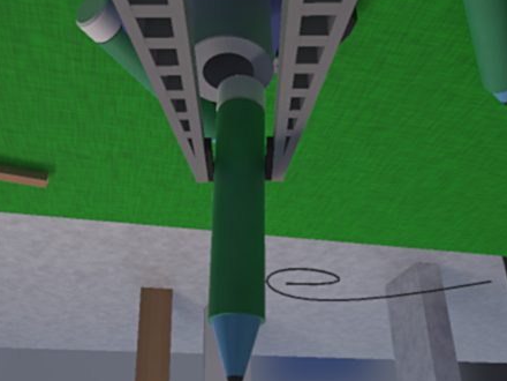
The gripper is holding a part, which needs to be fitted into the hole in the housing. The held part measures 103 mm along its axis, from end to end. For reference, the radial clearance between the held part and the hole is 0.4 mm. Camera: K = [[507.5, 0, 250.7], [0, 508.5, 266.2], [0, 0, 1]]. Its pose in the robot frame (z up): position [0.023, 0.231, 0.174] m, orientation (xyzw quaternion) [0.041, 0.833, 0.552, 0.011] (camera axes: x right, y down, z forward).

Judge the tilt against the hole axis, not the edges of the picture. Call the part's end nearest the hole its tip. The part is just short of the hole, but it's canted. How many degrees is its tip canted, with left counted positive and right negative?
-2.1°
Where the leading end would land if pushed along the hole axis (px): (241, 89)
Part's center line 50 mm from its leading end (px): (238, 218)
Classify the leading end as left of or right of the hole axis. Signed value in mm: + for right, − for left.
4
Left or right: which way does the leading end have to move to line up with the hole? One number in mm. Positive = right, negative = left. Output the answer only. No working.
-4
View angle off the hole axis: 46.1°
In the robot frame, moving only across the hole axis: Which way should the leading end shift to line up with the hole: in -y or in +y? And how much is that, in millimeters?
-y, 8 mm
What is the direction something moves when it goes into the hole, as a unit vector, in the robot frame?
[0.00, 0.00, -1.00]
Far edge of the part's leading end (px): (241, 104)
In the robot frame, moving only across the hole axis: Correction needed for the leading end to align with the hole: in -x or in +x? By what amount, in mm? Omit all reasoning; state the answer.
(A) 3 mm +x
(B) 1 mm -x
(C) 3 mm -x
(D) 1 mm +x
A
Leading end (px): (241, 90)
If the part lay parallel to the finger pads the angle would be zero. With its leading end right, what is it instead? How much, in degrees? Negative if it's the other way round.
2.1
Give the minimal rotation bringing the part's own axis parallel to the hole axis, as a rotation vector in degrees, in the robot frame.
[0, -2, 0]
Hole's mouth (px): (228, 72)
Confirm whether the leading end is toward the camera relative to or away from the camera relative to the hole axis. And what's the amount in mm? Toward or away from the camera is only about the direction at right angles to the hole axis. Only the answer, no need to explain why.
Away, 8 mm
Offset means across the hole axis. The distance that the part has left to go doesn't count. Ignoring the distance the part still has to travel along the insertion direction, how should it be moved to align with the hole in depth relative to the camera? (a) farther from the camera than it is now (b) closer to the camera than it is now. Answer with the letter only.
b
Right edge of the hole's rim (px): (254, 72)
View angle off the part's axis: 48.1°
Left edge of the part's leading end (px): (220, 89)
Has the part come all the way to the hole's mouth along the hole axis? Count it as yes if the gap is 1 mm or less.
Yes
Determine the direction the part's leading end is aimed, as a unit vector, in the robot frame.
[-0.04, 0.00, -1.00]
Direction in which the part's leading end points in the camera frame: [0.01, -0.92, 0.39]
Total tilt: 2.1°
